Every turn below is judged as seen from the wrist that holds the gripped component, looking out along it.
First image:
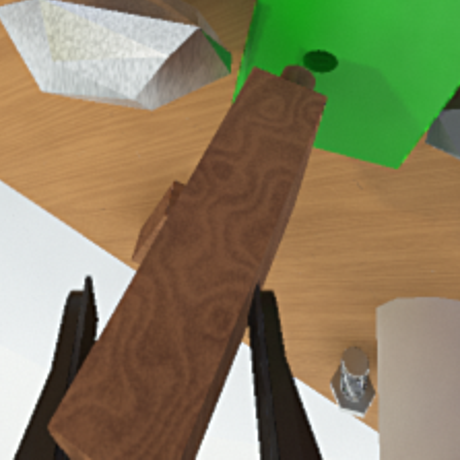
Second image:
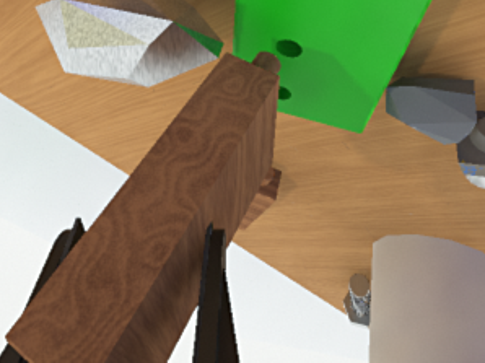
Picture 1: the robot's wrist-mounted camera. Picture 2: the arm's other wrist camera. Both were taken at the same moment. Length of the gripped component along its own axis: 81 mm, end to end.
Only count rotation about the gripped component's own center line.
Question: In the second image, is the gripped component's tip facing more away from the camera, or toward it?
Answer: away
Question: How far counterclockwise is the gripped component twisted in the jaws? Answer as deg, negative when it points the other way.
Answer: -1
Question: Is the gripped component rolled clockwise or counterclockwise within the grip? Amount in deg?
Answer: clockwise, 1 degree
